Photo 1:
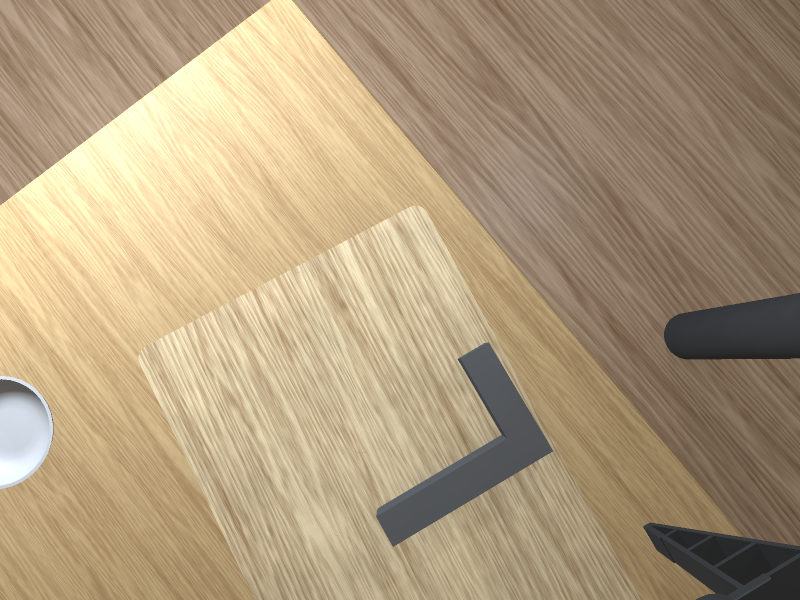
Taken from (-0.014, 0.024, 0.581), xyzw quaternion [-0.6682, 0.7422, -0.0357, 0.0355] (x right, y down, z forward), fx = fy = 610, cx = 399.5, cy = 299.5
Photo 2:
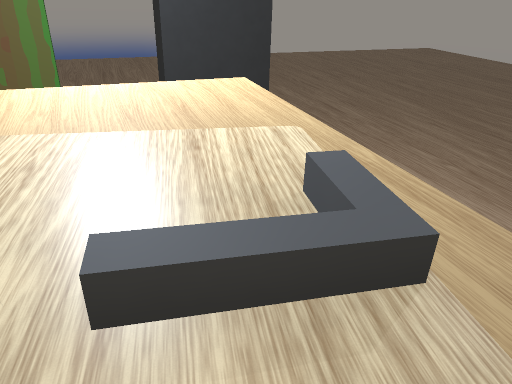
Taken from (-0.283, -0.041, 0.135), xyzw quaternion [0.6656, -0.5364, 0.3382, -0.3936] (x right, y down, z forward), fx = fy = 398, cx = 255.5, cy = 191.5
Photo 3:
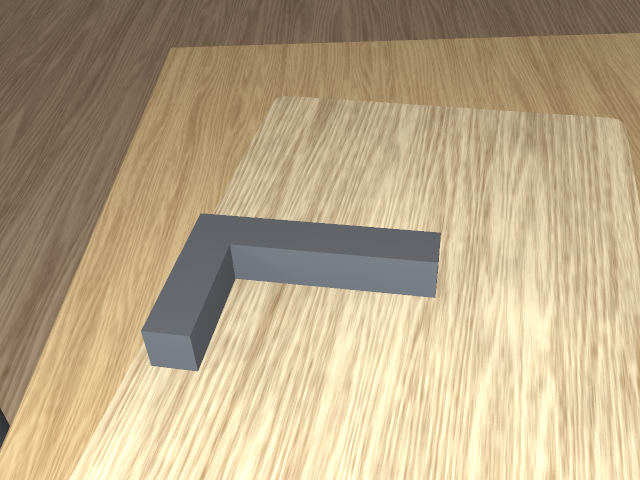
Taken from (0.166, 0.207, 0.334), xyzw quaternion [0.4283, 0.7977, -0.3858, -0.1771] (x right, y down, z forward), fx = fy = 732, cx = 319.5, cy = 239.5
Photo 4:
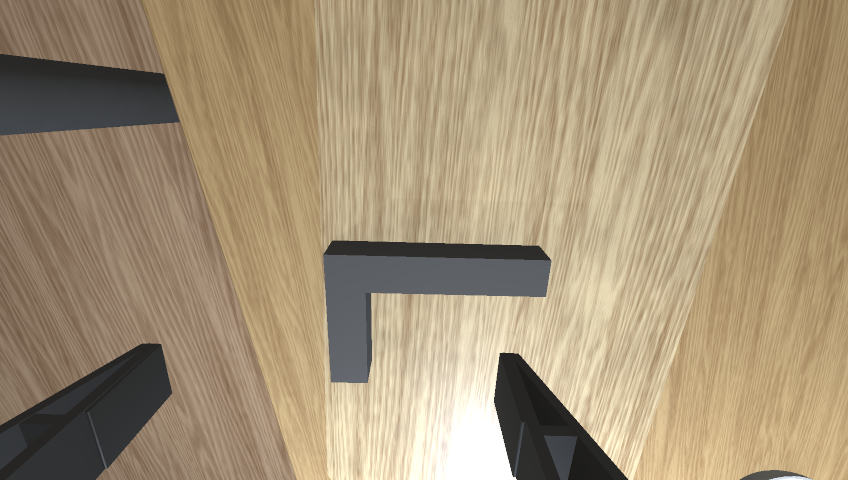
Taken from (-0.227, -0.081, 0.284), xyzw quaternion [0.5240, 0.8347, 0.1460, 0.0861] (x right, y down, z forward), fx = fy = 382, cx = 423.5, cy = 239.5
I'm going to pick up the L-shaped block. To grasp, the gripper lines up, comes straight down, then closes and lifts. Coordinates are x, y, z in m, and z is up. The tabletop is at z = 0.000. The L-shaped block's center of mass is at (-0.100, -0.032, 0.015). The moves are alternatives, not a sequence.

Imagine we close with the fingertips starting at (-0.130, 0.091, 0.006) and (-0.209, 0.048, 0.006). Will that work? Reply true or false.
false

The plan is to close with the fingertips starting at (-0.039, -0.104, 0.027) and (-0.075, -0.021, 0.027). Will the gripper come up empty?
No.

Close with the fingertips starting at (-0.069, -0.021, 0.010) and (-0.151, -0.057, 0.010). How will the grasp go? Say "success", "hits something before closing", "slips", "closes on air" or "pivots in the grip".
success

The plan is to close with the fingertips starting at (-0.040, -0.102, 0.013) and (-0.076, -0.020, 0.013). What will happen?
It's held firmly, and lifts cleanly.

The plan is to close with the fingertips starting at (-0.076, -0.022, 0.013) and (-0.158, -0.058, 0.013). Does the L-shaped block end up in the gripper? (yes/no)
yes

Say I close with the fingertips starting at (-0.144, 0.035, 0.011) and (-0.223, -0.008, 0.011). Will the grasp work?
No

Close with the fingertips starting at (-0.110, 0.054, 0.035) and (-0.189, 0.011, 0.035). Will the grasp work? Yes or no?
No

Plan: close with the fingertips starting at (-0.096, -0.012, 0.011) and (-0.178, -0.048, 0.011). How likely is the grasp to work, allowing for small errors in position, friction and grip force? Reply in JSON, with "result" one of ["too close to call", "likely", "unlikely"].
{"result": "likely"}

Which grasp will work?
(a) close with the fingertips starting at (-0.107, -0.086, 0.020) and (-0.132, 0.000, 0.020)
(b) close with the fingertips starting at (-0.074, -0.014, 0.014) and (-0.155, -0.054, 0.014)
(b)
